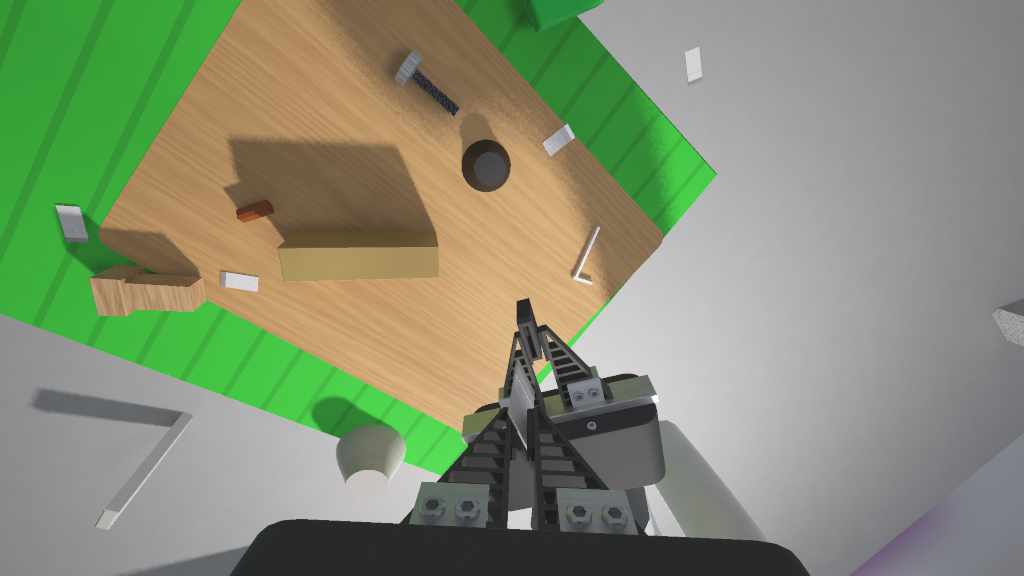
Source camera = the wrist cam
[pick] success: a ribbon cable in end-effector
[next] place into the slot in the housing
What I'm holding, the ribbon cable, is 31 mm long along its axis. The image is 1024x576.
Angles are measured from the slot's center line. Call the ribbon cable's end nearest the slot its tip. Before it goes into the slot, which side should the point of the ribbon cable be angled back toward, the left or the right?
It should be angled back toward the left.

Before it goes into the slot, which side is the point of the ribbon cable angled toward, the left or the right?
It's angled toward the right.

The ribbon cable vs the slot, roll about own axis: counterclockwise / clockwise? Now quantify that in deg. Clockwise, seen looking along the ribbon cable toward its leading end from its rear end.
counterclockwise, 8.0°

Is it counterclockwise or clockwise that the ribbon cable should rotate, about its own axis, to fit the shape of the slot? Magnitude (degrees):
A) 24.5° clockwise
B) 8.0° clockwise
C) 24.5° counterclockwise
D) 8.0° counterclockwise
B

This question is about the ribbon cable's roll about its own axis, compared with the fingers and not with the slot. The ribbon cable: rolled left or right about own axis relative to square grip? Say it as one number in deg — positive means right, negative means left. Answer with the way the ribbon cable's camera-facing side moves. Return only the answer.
-25.6

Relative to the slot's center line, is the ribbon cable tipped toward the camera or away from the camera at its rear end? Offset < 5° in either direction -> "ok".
ok

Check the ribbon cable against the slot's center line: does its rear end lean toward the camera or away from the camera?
toward

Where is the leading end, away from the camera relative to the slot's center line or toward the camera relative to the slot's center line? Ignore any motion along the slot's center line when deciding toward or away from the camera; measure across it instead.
toward

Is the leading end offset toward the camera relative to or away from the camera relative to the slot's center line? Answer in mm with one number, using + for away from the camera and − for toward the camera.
-1.1

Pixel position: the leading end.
(525, 376)

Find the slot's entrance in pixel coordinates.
(530, 342)

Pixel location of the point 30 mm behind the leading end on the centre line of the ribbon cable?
(519, 430)

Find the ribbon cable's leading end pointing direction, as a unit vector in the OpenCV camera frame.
[0.11, -0.36, 0.93]

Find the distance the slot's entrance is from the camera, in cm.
17.4 cm

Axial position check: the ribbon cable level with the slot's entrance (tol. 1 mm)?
no

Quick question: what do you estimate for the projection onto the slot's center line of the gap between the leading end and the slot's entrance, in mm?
26.6 mm

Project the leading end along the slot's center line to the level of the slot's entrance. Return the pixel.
(523, 340)
